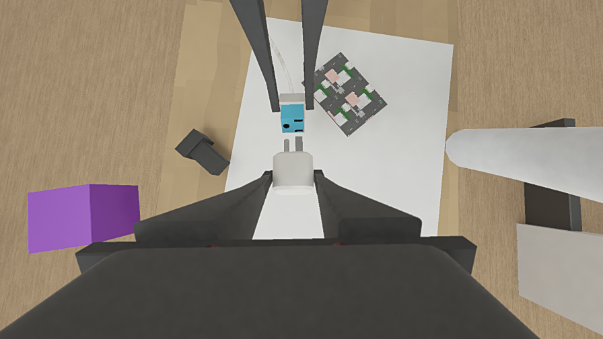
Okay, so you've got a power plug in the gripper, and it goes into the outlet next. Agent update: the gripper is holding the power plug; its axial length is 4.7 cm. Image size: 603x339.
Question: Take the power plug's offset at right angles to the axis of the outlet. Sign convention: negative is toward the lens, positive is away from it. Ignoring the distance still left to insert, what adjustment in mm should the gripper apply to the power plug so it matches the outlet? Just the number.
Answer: -5.8
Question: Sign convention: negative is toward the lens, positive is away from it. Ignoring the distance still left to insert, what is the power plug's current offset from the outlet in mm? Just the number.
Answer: 5.8
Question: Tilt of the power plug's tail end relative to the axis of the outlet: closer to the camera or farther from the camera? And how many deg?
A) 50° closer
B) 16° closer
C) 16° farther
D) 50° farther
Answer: C
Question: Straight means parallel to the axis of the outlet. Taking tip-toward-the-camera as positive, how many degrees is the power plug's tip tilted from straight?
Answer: 16 degrees
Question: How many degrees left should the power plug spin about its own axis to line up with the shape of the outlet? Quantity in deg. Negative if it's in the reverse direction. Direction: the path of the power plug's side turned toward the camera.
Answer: 0
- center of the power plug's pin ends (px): (293, 139)
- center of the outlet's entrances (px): (292, 125)
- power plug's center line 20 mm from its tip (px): (293, 161)
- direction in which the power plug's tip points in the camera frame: [-0.02, -0.96, 0.27]
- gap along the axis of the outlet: 10.9 mm
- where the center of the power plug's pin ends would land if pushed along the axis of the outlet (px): (293, 130)
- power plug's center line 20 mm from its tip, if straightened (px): (293, 158)
